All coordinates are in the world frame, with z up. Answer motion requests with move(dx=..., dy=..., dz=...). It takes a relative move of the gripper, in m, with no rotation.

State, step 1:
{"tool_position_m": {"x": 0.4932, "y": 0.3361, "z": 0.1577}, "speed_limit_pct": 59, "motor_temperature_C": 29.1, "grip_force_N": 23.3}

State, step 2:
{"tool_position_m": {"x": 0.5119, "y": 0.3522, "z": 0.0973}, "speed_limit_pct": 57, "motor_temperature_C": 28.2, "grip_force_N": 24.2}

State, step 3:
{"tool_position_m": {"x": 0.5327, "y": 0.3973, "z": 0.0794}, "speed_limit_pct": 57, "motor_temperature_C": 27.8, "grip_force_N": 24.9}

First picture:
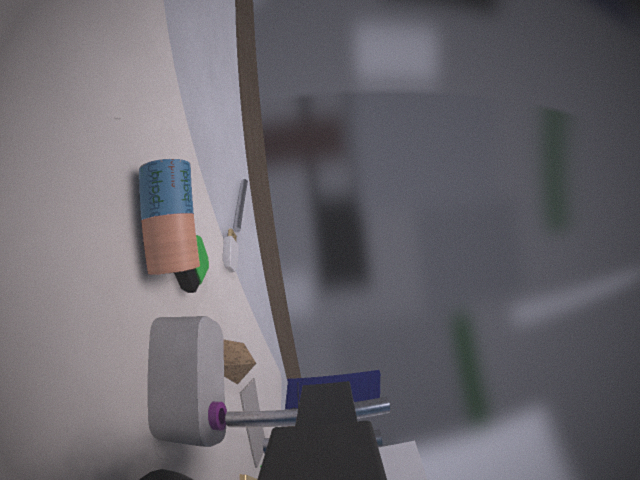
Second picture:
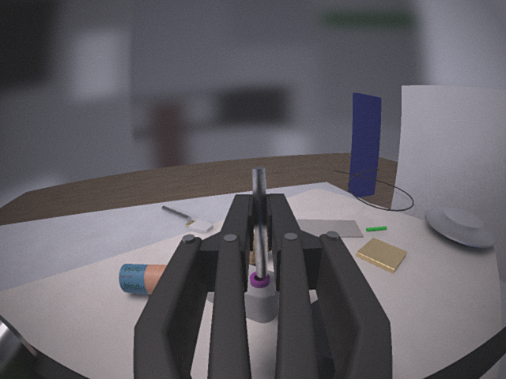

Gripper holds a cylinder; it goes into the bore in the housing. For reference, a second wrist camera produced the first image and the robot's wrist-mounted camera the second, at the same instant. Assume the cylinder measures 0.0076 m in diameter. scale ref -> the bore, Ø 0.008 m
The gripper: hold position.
move(dx=0.0000, dy=0.0000, dz=0.0000)
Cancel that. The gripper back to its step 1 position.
move(dx=-0.0395, dy=-0.0612, dz=0.0783)
